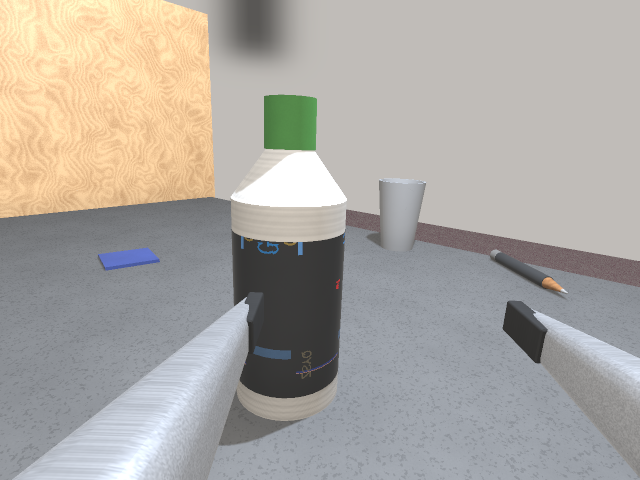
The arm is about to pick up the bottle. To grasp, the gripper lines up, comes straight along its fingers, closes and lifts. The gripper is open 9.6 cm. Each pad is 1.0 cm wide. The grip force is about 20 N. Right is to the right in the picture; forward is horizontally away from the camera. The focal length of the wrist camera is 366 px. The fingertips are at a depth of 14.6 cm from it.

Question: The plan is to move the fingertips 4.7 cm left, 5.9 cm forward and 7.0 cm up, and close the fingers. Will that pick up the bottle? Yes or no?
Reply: No

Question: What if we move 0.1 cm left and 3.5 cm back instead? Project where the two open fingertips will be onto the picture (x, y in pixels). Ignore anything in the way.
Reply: [245, 356] and [557, 366]

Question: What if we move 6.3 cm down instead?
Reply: [265, 438] and [481, 445]

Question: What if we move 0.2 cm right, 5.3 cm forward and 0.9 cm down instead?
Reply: [281, 280] and [457, 286]

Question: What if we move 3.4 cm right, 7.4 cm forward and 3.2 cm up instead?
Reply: [341, 201] and [508, 206]

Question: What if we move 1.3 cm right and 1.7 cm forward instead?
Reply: [298, 291] and [514, 298]

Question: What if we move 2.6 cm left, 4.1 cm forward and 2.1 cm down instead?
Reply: [226, 309] and [410, 315]

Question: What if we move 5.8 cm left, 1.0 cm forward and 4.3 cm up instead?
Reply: [121, 191] and [364, 199]

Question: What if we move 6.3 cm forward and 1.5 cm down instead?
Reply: [279, 282] and [446, 288]
